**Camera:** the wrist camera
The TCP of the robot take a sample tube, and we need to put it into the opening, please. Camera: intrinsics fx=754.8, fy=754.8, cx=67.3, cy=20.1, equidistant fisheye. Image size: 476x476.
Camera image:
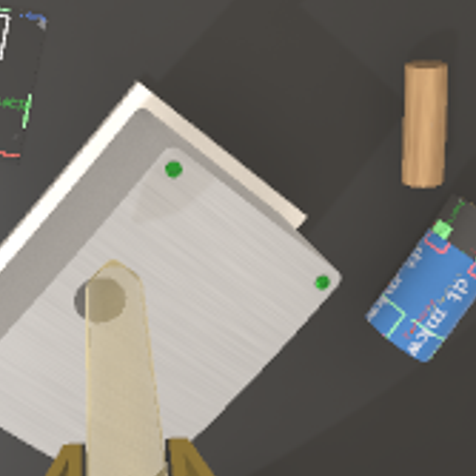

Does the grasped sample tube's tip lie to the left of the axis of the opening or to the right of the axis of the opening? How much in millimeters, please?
6.1 mm right

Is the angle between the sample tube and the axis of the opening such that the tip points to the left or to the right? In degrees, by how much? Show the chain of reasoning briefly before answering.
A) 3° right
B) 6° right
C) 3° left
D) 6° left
Tip at (113, 264)
50 mm back along its center line: (120, 379)
If it were straight, that would be at (141, 356)
The difference has a component of 25.7 px to the left
At about 4.71 px/mm, that's 25.7 / 4.71 = 5.5 mm
Its tail end leans asin(5.5 / 50) = 6° that way, so its tip points to the right
Final answer: B

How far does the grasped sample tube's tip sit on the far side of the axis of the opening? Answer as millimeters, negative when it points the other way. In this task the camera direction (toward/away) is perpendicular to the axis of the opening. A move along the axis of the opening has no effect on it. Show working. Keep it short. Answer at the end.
Tip at (113, 264), opening at (100, 300)
Gap along the axis ≈ 12.1 mm
Pushed straight in, it lands at (108, 248)
Its miss has a component of 48.6 px nearer to the camera
Scale that way ≈ 3.06 px/mm
Offset = 48.6 / 3.06 = 15.9 mm
Final answer: -15.9

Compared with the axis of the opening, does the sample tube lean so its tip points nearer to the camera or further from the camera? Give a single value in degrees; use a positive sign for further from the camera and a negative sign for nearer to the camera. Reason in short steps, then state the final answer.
If it were straight, the sample tube would be seen about 25° from end-on
It's seen about 31° from end-on
Its tail end leans 31 - 25 = 6° further from the camera, so its tip points nearer to the camera
Final answer: -6

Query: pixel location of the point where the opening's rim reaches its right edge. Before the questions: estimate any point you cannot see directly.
(125, 293)

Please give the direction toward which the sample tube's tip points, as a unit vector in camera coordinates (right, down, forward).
[0.02, -0.21, 0.98]

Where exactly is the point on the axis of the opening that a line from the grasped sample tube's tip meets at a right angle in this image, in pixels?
(104, 319)
